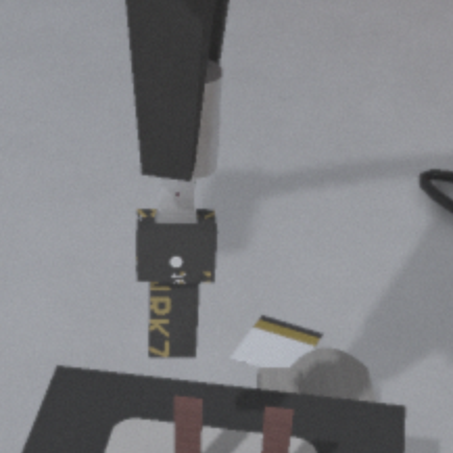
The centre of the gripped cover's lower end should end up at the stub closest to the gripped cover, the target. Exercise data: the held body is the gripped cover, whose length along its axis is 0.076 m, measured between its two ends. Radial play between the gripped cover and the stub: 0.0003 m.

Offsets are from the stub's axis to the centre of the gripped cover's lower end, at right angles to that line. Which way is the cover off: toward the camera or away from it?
Away from the camera, 1.7 mm.
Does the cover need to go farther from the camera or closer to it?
Closer to the camera, by 1.7 mm.
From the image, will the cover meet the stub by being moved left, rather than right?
No
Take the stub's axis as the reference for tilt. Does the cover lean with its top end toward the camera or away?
away
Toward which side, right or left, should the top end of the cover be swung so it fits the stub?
left
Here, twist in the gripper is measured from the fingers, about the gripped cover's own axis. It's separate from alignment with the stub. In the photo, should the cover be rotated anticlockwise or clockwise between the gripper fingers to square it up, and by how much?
It should be rotated 12.0° clockwise between the fingers.
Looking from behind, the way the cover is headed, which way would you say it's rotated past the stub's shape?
Counterclockwise.
